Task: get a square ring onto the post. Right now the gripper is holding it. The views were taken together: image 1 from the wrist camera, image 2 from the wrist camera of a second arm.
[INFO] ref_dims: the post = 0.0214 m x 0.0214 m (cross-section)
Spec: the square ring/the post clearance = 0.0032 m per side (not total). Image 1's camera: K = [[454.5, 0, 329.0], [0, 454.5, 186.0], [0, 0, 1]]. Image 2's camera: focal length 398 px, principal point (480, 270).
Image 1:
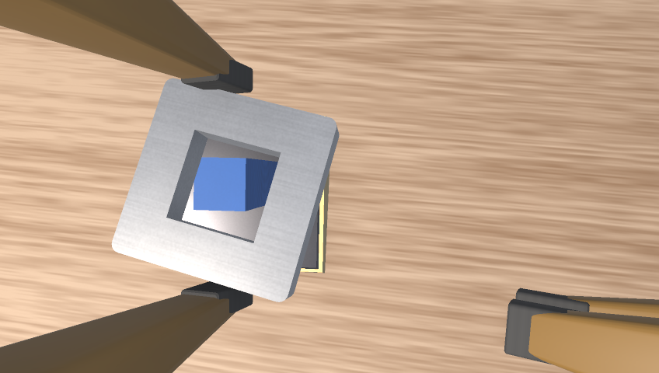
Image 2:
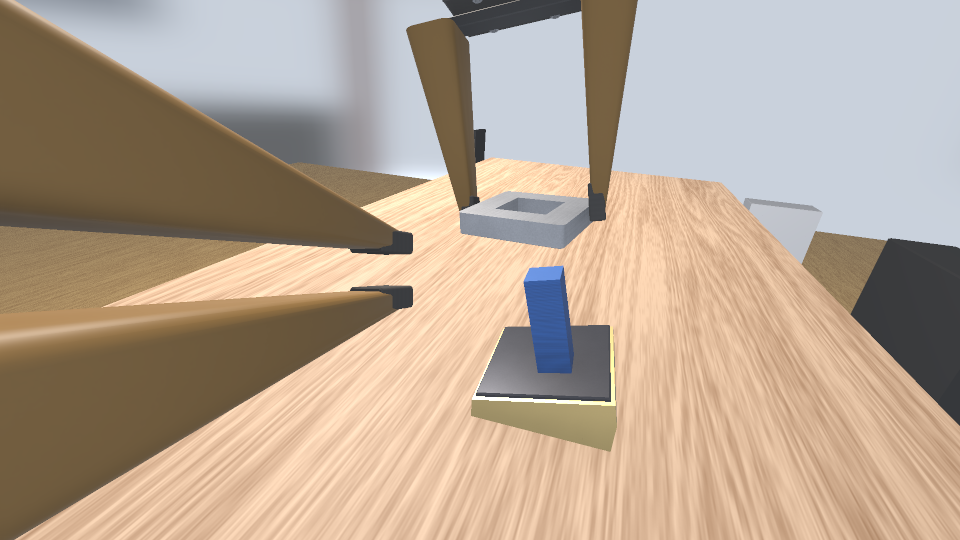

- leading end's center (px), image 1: (234, 189)
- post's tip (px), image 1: (219, 184)
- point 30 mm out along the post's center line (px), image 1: (189, 186)
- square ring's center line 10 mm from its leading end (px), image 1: (224, 185)
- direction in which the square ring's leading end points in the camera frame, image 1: [0.09, 0.13, 0.99]
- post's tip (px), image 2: (543, 273)
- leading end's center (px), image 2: (530, 225)
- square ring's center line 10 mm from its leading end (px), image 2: (530, 207)
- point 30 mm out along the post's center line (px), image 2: (537, 225)
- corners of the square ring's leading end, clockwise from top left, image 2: (458, 233), (506, 208), (596, 219), (562, 249)
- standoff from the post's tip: 35.0 mm
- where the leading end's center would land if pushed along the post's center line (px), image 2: (538, 285)
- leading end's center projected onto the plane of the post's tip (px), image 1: (261, 186)

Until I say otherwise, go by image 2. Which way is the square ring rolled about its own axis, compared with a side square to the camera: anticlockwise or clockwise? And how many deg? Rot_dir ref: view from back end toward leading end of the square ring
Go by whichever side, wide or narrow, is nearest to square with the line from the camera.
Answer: clockwise, 23°

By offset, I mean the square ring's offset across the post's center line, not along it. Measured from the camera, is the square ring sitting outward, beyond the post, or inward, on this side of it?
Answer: Inward

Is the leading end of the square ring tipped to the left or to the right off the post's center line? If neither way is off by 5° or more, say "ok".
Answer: left

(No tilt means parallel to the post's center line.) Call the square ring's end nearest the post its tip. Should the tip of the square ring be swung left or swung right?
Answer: It should be swung right.

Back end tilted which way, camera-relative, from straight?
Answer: Toward the camera.

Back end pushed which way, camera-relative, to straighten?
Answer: Away from the camera.

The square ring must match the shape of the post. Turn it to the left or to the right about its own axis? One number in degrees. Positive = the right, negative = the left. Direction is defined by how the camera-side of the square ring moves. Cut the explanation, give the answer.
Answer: 14

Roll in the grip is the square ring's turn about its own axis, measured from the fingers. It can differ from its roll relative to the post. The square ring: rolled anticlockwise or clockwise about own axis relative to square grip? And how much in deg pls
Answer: clockwise, 15°

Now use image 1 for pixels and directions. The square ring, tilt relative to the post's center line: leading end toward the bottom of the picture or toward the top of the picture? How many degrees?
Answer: down, 9°

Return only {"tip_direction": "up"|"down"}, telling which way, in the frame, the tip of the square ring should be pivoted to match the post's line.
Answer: {"tip_direction": "up"}
